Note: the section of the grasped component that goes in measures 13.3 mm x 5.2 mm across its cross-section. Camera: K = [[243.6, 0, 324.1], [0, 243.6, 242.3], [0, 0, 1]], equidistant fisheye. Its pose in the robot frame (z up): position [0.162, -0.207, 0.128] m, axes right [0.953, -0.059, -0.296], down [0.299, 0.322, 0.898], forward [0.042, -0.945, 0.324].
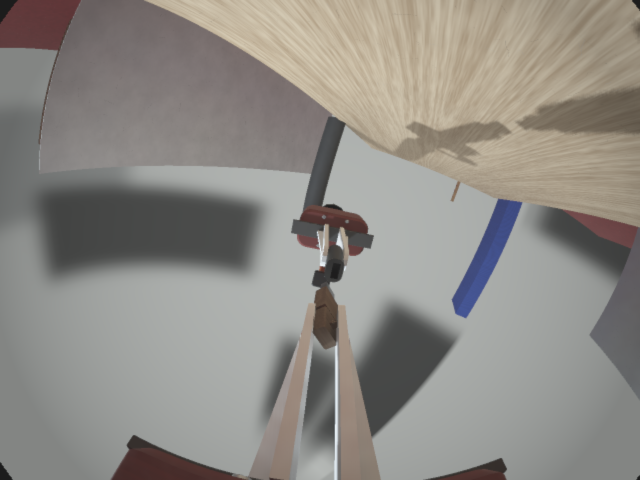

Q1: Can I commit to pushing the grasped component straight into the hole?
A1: Not yet. Turn the grasped component 40 degrees clockwise, as seen from its rear end. Move the grasped component 6 mm right and 6 mm toward the camera. Then push it straight in.
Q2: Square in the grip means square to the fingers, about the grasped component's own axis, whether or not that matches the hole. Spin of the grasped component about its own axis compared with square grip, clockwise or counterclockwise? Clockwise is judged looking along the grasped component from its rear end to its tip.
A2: counterclockwise
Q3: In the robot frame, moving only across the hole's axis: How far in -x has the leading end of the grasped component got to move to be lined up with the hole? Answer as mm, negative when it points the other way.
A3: -4
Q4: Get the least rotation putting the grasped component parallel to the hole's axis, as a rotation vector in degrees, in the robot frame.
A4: [0, 0, 0]
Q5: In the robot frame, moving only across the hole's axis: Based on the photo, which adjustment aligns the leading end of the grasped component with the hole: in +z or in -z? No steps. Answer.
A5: -z
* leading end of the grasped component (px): (327, 289)
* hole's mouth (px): (335, 271)
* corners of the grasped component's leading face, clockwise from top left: (321, 284), (326, 281), (334, 293), (328, 296)
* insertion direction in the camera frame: [0.04, -0.25, 0.97]
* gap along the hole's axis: 25 mm
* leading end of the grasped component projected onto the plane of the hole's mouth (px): (328, 276)
